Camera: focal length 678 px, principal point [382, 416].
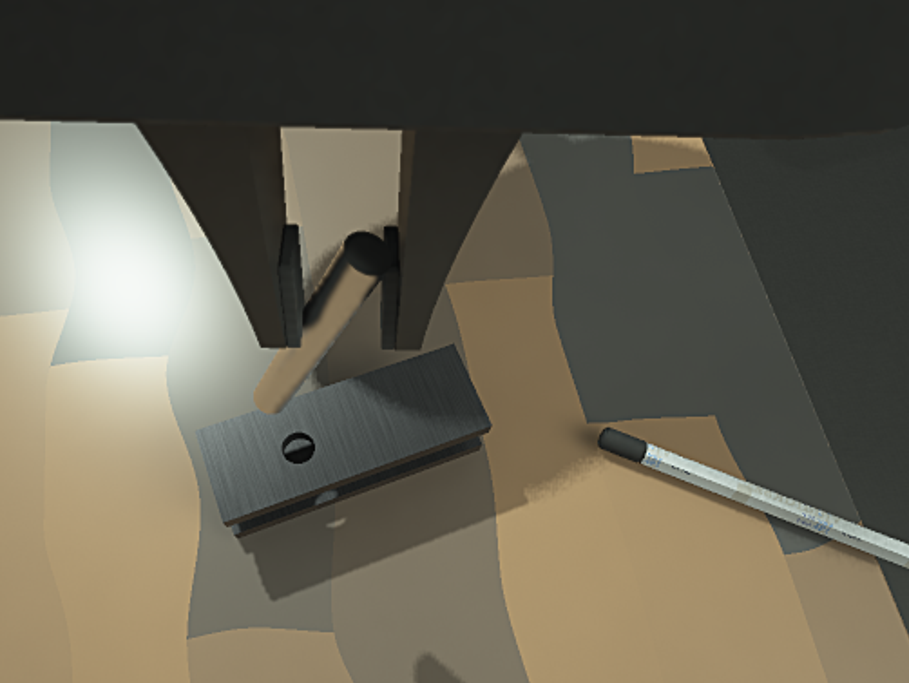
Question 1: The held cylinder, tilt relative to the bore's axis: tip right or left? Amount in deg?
Left, 21 degrees

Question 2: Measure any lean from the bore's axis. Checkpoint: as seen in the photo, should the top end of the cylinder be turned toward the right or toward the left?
left

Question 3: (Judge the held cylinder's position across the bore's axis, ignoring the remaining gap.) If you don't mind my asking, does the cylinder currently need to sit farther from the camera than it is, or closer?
farther
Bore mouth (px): [298, 447]
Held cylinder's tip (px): [270, 397]
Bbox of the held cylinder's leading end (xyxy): [253, 381, 287, 414]
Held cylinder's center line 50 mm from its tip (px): [353, 274]
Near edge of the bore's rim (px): [302, 463]
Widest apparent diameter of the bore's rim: 34 px
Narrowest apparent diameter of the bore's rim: 31 px
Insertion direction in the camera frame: [-0.03, 0.36, 0.93]
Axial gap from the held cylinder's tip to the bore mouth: 42.7 mm
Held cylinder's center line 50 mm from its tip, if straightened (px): [227, 266]
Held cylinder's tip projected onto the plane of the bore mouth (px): [290, 457]
